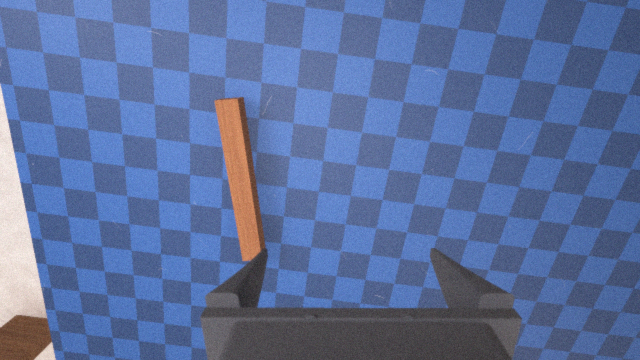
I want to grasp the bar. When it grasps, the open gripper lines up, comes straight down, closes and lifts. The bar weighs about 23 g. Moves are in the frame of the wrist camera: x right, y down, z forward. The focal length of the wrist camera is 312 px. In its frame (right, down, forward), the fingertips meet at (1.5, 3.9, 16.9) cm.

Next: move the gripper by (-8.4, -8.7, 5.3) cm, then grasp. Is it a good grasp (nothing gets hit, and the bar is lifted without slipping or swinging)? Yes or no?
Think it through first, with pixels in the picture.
Open fingertips: (162, 113) and (284, 111)
Their height above the table: 2.1 cm
Way in: clear.
Between the pads: nothing. They close 0.4 cm short of it.
Answer: No

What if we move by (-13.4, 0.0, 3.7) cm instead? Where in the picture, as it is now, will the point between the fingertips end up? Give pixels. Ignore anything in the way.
(140, 239)

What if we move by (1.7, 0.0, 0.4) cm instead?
(379, 251)
